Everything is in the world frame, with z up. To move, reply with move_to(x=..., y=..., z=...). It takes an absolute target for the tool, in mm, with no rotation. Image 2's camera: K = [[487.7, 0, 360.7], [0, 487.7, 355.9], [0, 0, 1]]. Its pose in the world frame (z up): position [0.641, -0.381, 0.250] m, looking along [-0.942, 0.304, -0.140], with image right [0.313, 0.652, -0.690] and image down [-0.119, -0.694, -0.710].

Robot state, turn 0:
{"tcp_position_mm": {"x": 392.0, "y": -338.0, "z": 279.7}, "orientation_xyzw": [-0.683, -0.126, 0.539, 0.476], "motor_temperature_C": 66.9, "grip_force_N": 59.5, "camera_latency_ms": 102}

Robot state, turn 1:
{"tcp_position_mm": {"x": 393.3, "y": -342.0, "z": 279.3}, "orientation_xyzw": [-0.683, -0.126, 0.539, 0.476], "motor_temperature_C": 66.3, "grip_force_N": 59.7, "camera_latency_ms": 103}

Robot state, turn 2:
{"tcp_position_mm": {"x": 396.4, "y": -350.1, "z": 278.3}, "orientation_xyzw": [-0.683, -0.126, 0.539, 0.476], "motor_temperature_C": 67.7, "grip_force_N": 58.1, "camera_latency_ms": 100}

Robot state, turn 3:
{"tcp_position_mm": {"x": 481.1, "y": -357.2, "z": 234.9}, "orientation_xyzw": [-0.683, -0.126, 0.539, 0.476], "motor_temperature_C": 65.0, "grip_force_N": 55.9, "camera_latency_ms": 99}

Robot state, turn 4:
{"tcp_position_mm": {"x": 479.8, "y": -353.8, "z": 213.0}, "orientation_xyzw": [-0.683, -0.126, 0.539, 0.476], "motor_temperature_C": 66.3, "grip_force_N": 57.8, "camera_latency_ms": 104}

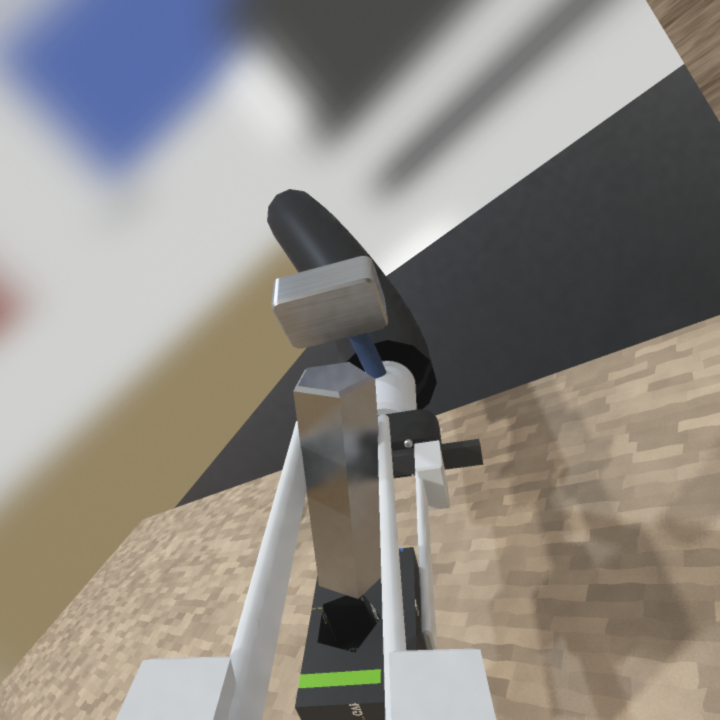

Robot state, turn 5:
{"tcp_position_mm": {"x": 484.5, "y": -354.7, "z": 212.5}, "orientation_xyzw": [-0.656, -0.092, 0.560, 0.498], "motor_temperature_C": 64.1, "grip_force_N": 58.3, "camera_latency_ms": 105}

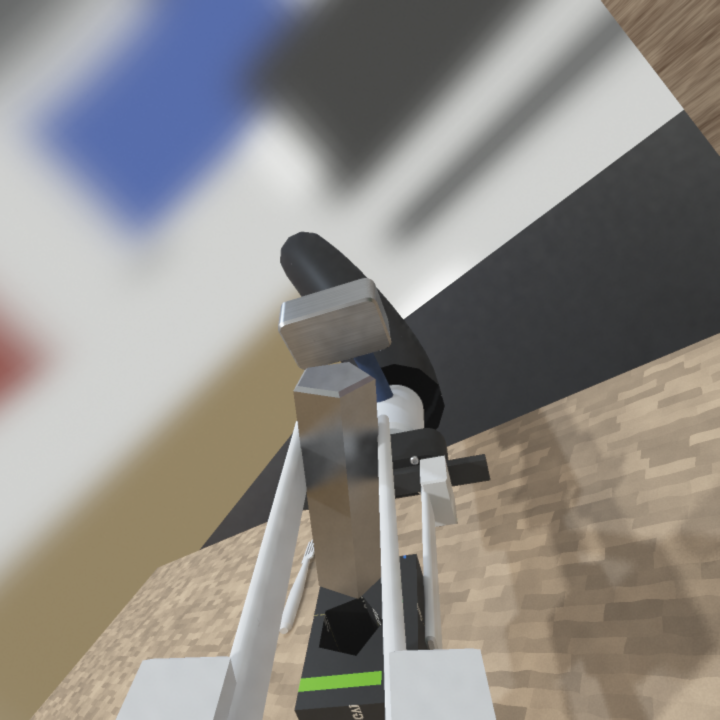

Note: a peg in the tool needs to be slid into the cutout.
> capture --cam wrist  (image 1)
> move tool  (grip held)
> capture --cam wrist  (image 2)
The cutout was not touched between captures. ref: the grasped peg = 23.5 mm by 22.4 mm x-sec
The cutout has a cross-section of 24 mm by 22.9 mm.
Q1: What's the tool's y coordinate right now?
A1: -354.7 mm

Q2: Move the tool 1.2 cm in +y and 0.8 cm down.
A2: move_to(x=484.5, y=-342.7, z=204.5)

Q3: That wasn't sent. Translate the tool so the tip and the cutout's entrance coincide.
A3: move_to(x=475.8, y=-368.5, z=197.0)
